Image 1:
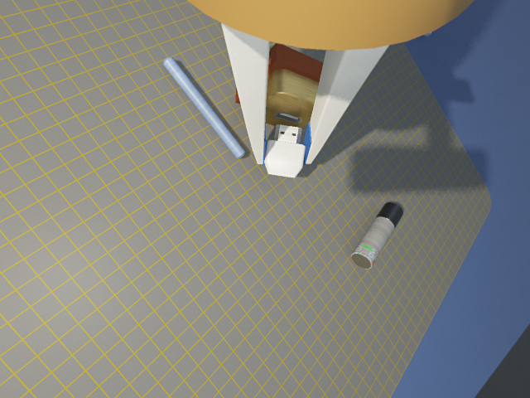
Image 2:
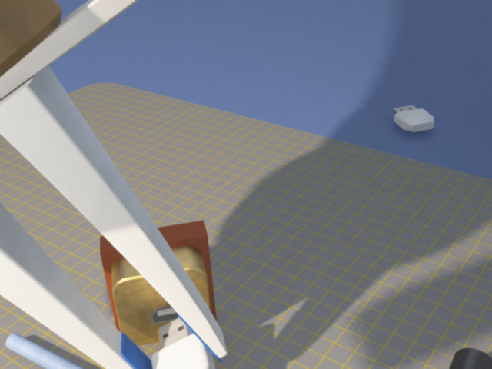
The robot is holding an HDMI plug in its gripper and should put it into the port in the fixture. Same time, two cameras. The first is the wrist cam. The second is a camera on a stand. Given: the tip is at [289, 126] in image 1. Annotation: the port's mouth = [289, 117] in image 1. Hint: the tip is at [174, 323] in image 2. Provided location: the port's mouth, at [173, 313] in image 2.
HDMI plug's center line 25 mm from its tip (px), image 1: [282, 172]
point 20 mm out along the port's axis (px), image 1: [288, 152]
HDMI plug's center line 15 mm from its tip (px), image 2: [182, 362]
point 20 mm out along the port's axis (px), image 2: [179, 354]
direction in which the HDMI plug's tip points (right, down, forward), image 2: [-0.24, -0.73, 0.64]
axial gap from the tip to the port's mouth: 5.3 mm
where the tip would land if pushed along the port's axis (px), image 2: [173, 313]
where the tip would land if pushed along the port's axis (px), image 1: [289, 117]
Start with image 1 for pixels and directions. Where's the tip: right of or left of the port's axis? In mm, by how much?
right, 0.1 mm
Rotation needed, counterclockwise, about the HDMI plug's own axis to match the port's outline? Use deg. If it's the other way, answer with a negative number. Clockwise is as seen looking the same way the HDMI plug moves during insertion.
-29.0
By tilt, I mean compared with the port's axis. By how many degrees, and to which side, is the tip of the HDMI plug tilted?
8.0° to the right
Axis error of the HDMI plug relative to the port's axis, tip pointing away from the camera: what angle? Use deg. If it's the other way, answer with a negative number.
-15.8
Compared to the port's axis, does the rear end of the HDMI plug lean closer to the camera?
no
